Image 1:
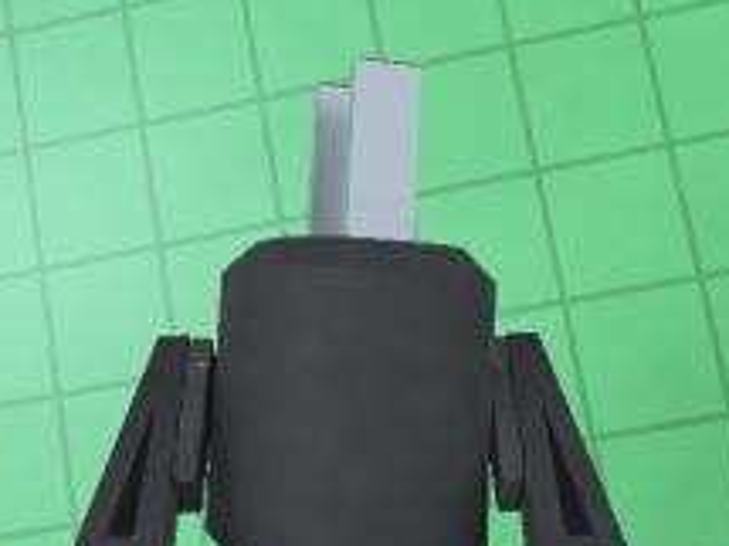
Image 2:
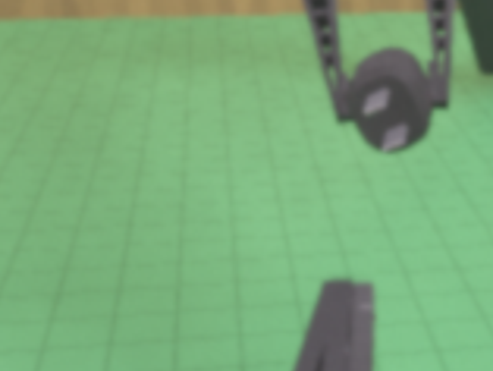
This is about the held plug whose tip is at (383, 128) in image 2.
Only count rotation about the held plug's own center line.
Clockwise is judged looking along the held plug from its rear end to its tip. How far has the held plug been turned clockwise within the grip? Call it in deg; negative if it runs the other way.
17
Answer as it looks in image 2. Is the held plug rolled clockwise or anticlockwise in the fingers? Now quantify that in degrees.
17 degrees anticlockwise
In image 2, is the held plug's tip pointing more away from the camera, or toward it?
Toward
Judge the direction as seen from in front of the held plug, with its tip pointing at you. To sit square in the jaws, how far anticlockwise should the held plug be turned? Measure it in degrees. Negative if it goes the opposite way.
-17
